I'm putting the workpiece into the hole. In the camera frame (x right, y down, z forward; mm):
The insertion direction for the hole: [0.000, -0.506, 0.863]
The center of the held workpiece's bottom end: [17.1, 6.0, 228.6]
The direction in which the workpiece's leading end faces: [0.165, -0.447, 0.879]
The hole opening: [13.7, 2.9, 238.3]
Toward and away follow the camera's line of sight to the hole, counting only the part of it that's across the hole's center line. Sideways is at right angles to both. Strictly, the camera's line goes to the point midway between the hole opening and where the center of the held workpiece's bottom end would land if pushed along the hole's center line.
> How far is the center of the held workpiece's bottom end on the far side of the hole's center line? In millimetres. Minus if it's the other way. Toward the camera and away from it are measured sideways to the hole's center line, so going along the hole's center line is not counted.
-1.8

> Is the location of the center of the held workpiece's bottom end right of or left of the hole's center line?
right

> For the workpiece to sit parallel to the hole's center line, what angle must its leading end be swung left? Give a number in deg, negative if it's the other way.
+9

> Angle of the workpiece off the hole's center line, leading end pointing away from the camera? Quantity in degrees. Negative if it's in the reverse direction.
+5
